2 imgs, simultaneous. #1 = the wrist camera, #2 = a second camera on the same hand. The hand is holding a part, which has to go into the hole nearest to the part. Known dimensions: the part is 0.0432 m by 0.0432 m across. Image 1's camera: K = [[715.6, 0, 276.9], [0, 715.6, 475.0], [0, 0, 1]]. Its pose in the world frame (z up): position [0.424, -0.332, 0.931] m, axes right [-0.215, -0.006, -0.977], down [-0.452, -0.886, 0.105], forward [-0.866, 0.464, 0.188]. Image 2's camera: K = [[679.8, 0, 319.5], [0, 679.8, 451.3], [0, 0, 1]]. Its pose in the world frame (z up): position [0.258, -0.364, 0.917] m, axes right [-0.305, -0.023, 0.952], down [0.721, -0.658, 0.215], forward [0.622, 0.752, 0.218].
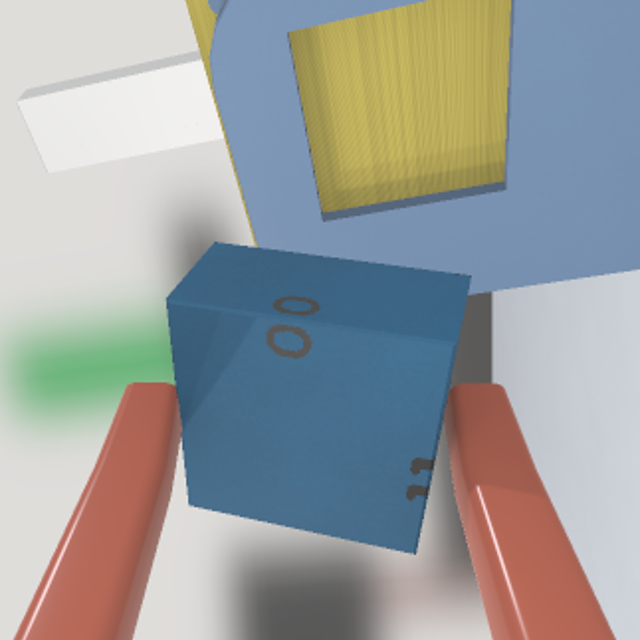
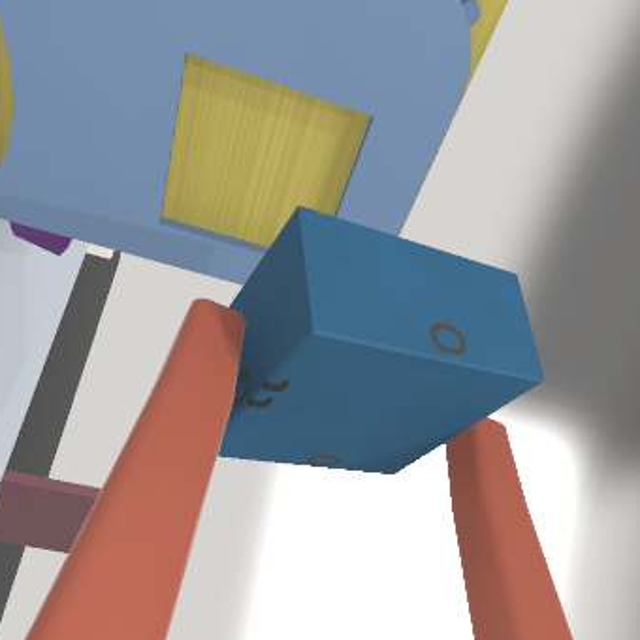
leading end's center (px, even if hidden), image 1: [331, 367]
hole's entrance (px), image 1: [405, 117]
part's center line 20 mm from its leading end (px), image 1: [303, 432]
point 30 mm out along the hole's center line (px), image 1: [418, 196]
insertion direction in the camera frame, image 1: [0.03, -0.81, 0.59]
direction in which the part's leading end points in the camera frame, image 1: [0.29, -0.64, 0.71]
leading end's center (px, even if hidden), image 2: [348, 314]
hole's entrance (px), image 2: [259, 174]
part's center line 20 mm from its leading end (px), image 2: [361, 410]
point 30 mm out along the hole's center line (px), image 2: [248, 241]
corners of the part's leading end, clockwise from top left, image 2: [299, 205], [512, 272], [379, 384], [199, 351]
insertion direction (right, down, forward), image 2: [0.02, -0.76, 0.65]
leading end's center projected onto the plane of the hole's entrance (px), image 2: [347, 155]
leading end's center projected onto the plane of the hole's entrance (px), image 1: [327, 181]

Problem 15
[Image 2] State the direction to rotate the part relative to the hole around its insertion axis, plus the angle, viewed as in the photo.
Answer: counterclockwise, 11°

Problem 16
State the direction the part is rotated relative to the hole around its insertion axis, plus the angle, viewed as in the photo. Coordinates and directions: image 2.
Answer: clockwise, 11°

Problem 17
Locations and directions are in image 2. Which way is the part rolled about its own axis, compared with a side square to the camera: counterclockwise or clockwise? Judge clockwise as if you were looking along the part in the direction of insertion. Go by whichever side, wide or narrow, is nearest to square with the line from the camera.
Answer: clockwise

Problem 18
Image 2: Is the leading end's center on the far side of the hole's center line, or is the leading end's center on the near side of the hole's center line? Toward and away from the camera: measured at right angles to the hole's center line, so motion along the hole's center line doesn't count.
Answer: near side

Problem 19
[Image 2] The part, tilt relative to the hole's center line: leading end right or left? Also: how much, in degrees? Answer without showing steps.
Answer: left, 9°

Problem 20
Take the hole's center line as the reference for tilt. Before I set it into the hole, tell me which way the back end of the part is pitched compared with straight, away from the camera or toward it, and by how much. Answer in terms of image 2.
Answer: Away from the camera by 17°

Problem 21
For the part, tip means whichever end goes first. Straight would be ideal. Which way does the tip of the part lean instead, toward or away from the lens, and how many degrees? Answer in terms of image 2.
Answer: Toward the lens, 17°

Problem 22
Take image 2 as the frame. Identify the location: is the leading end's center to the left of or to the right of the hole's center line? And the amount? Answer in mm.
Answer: right, 21.2 mm

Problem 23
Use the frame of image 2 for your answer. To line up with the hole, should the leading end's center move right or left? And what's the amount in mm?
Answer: left, 21.2 mm

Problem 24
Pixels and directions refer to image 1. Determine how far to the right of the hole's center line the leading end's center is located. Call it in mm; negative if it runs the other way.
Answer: -18.7

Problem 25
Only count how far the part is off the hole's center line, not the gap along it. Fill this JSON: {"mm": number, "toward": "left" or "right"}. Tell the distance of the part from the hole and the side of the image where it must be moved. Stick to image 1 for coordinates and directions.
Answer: {"mm": 18.7, "toward": "right"}
